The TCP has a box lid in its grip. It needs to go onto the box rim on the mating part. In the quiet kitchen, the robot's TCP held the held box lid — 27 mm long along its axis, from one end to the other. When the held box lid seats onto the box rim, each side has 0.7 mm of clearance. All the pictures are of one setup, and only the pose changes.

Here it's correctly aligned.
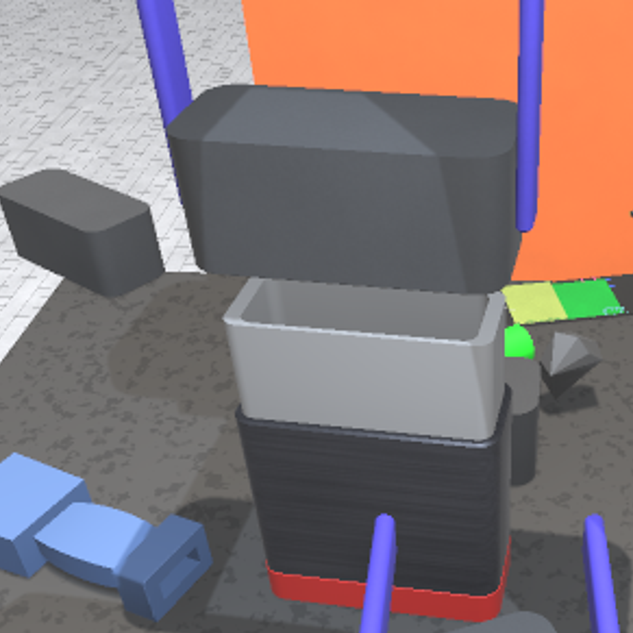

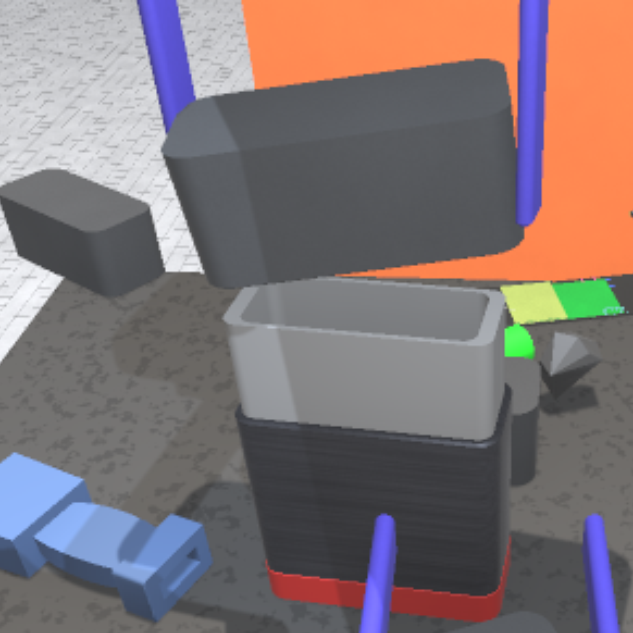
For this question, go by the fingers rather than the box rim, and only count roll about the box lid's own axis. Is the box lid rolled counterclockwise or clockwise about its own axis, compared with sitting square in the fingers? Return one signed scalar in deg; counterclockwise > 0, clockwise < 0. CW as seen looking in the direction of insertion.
18
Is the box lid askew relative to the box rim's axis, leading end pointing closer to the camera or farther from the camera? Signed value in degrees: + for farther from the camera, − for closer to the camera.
1
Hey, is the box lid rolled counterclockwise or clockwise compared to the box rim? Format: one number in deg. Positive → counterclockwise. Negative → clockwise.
12
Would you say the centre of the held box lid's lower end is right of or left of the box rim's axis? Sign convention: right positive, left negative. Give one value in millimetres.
1.3

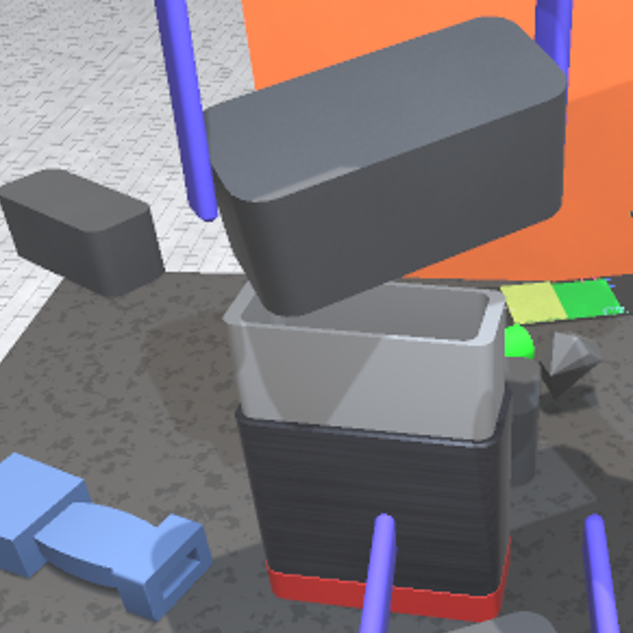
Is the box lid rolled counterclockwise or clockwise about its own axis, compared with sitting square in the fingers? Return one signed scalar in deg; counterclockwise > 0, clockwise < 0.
2
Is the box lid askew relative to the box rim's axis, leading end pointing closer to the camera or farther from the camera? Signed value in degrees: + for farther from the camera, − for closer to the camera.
15
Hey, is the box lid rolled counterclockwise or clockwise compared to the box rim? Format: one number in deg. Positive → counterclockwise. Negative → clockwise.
37
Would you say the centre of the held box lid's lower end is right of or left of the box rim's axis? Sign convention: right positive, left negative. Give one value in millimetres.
8.0

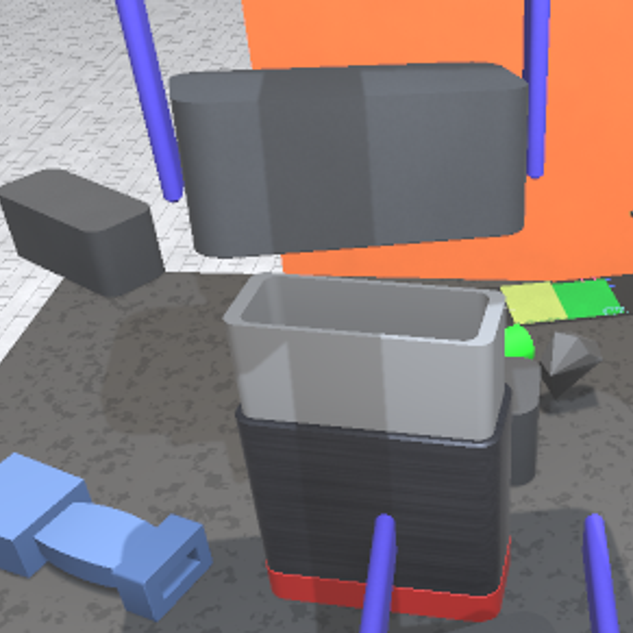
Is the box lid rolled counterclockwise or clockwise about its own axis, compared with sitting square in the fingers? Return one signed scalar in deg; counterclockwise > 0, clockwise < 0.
8
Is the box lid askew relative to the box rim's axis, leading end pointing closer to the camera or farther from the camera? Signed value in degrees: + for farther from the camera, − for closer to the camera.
-8
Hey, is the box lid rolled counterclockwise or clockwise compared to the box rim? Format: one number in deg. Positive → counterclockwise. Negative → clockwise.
25
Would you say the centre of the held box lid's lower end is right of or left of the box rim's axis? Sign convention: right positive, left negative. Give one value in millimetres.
-0.1

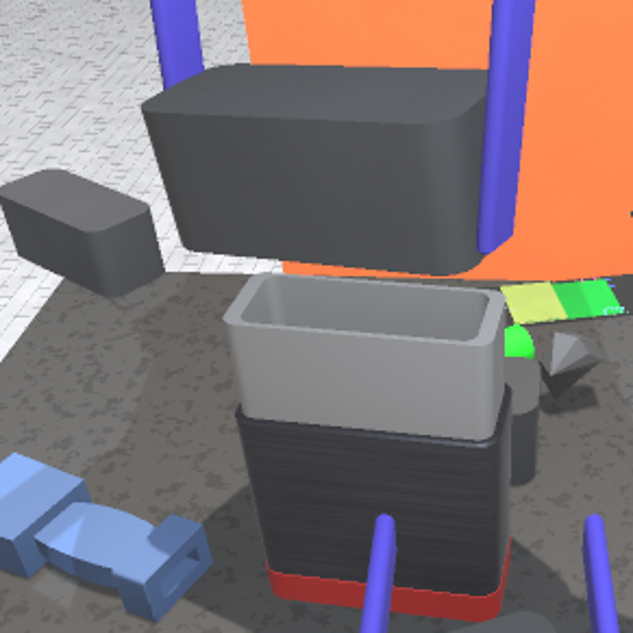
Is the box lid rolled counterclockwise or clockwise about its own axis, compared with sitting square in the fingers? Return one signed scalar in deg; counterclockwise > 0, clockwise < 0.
9
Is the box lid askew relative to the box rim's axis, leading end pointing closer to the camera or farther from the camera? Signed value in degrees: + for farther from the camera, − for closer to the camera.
-3
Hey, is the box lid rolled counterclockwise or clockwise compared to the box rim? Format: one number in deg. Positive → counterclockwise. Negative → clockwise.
-12
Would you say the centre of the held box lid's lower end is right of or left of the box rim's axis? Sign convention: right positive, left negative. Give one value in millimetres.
-2.7

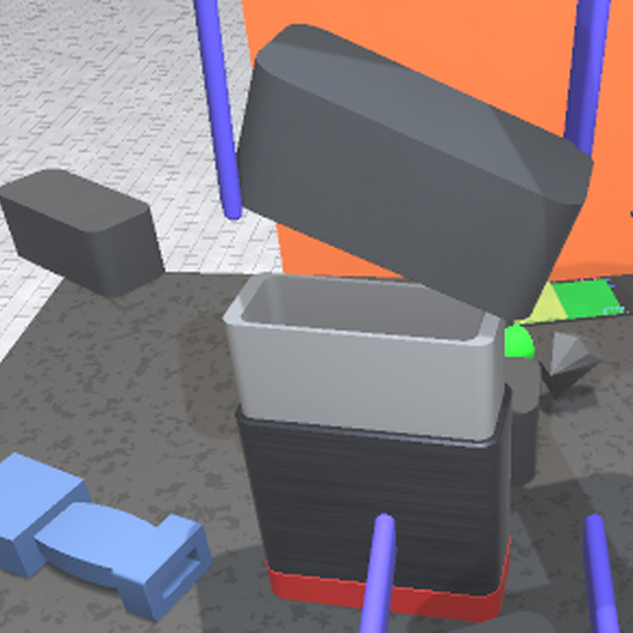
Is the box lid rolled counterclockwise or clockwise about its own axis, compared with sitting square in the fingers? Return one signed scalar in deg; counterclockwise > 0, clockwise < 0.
-28
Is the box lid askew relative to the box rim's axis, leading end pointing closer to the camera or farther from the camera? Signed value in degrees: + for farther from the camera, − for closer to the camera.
5
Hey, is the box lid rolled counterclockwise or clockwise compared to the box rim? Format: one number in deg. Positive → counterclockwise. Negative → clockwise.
-1
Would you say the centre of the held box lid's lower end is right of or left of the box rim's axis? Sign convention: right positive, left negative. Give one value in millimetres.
7.0
